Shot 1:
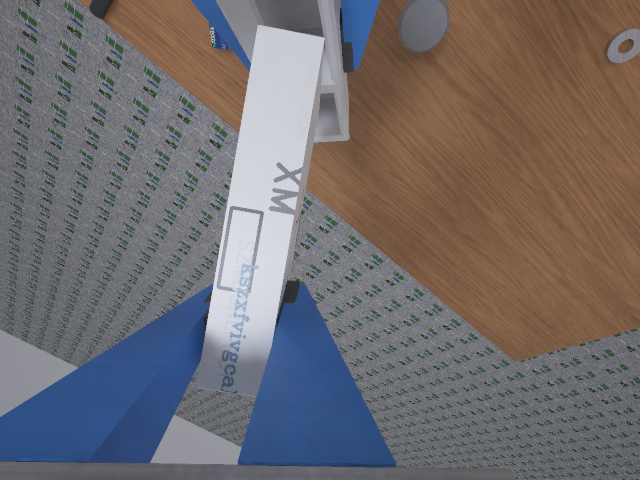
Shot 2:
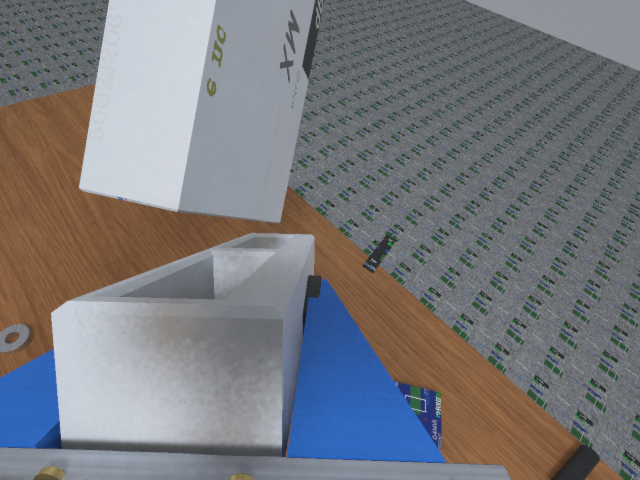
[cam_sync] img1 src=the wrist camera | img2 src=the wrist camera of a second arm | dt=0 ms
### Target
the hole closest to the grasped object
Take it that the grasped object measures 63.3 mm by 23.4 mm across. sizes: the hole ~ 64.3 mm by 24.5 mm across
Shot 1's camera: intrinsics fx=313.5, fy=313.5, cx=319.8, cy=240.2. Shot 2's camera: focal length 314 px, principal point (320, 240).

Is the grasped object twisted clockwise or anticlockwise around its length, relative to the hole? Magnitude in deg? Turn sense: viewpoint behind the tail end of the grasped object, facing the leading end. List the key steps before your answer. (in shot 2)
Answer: Across its leading end, its midline runs from (177, 204) to (244, 219)
Matched to the hole, that would run from (173, 204) to (246, 219)
So it's rolled about 10° clockwise
Answer: Clockwise, 10°
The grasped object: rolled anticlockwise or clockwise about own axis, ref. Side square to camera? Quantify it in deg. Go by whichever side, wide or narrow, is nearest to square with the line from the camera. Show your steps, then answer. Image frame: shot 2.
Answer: Across its leading end, its midline runs from (177, 204) to (244, 219)
Square to the camera, that would run from (169, 204) to (247, 219)
So it's rolled about 30° clockwise
Answer: Clockwise, 30°
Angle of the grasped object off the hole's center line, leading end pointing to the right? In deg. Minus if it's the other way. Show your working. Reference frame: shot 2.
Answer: Leading end at (210, 212)
50 mm back along its center line: (241, 43)
If it were straight, that would be at (206, 34)
The difference has a component of 35.5 px to the right
At about 3.7 px/mm, that's 35.5 / 3.7 = 9.6 mm
Its tail end leans asin(9.6 / 50) = 11° that way, so its leading end points to the left
Answer: -11
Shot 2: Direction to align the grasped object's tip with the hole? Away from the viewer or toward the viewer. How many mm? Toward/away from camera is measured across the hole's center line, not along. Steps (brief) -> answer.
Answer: Shot 2: leading end at (210, 212), hole at (214, 266)
Shot 1: leading end at (295, 76), hole at (298, 45)
Let g be the gap along the axis, d the offset away from shot 2's camera, and s the offset to the right in shot 2
s ≈ -1.1 mm
In shot 2 it looks 16.4 mm out along the axis: 0.98 g + 0.19 d = 16.4
In shot 1 it looks -1.1 mm across the axis (right is positive): 0.53 d - 0.85 s = -1.1
Solving: g = 17.5 mm, d = -3.8 mm
Answer: Away, 3.8 mm
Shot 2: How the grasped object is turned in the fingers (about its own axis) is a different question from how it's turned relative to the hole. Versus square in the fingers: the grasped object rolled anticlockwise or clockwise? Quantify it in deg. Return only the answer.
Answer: Clockwise, 3°
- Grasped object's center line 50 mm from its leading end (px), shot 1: (276, 186)
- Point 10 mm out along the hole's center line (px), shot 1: (298, 66)
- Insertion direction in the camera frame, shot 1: [0.00, -1.00, 0.07]
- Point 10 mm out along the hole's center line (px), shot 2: (214, 235)
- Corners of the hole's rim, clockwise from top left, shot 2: (106, 294), (213, 251), (271, 252), (218, 296)
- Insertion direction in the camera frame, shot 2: [-0.02, 0.99, 0.11]
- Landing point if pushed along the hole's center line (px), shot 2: (211, 269)
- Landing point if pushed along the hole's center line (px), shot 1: (295, 39)
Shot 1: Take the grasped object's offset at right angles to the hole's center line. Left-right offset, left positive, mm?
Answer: 1.1 mm
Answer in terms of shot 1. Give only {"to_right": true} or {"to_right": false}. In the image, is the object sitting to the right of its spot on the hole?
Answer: {"to_right": false}
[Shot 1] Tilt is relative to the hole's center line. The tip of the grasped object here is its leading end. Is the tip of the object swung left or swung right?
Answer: It's swung right.
